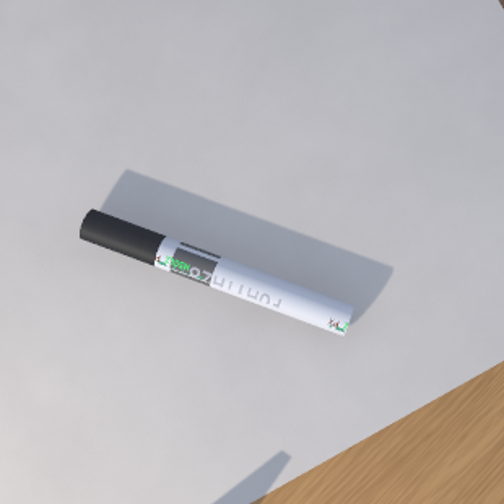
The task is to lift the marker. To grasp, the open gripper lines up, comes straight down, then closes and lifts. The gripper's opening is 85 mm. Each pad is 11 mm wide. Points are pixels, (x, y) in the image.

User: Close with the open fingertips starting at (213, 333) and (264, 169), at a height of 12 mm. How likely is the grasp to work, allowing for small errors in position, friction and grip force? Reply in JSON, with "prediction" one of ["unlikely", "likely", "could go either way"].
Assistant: {"prediction": "could go either way"}
